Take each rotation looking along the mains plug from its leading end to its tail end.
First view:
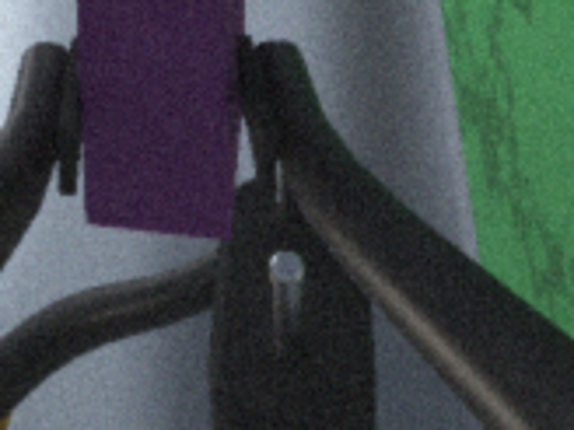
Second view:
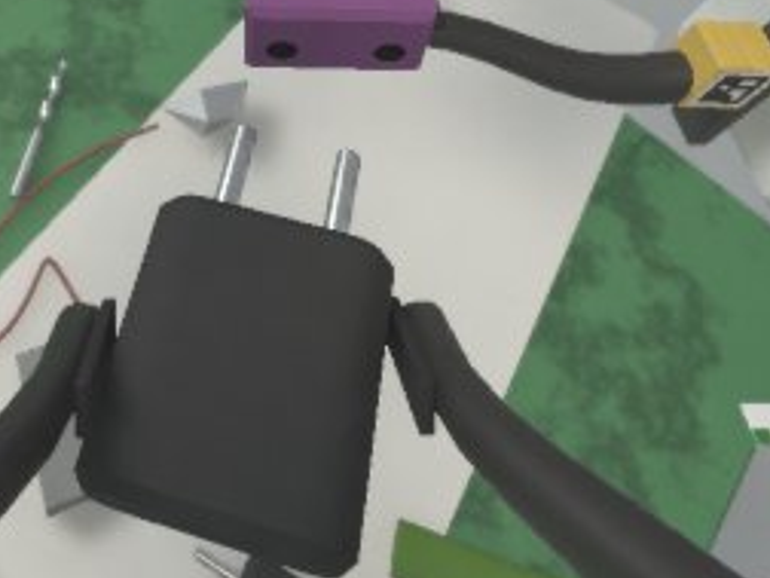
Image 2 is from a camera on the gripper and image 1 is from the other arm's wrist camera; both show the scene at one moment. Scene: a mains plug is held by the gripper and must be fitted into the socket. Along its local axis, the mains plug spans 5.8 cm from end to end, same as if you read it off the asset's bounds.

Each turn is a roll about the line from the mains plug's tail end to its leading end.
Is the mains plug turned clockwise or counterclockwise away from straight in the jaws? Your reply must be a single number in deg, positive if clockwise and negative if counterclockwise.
0
